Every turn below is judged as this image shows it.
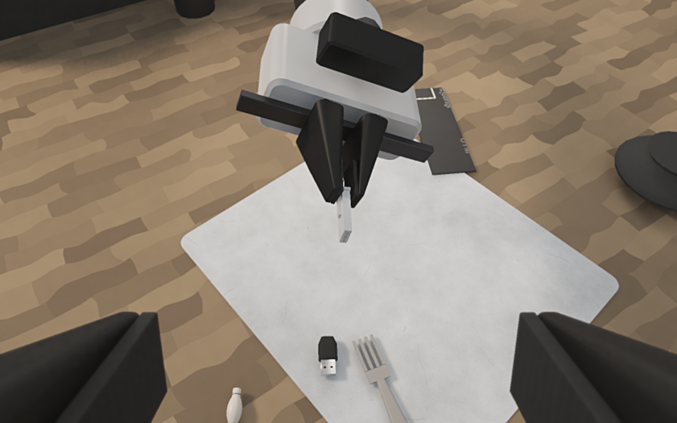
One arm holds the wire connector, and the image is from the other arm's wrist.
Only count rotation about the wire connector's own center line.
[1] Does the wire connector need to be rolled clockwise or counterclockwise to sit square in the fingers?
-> clockwise

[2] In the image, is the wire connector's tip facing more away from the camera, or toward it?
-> toward
